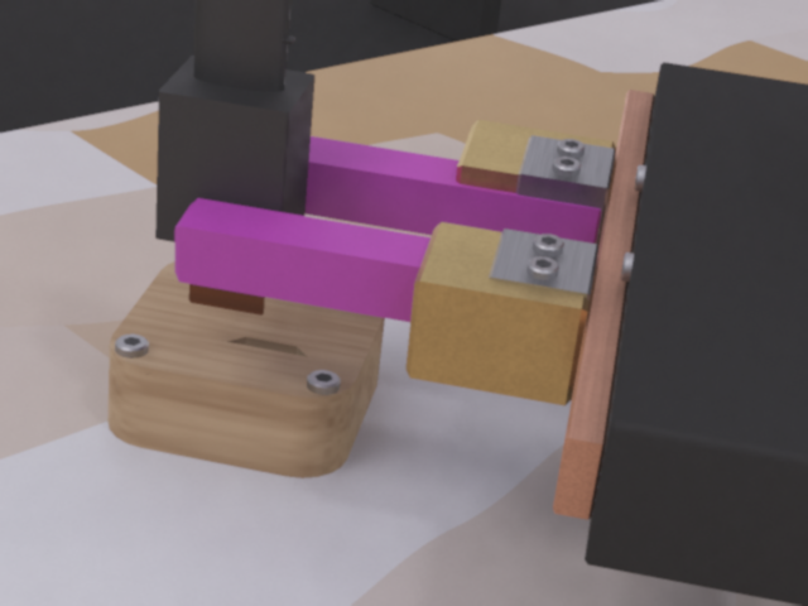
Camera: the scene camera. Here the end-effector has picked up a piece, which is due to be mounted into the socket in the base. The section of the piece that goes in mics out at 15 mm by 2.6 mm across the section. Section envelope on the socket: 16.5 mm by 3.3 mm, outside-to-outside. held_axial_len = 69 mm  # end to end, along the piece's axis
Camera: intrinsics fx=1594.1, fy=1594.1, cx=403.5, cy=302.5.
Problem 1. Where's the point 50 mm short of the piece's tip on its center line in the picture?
[240, 61]

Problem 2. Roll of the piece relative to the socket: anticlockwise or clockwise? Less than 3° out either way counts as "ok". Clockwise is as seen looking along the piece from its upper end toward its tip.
ok

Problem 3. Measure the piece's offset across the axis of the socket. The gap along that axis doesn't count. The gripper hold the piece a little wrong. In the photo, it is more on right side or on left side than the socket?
Left side

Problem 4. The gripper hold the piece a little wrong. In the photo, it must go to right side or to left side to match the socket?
Right side

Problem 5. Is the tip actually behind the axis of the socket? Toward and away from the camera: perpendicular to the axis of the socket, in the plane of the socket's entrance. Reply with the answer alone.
No

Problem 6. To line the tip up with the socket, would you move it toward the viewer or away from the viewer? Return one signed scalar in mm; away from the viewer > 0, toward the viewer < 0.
3.4

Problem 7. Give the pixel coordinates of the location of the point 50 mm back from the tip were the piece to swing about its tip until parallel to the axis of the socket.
[243, 60]

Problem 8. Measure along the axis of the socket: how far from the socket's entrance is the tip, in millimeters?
9.9 mm

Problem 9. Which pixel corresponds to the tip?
[228, 306]

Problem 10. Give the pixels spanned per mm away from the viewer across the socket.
2.5

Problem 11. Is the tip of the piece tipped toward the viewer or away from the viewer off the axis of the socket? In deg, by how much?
Away, 1°

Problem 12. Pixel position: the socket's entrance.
[269, 345]

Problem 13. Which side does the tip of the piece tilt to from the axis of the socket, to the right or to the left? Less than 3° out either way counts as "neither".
neither

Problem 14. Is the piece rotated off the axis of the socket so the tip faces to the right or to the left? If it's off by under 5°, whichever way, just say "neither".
neither

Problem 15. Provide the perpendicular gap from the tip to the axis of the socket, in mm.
9.2 mm
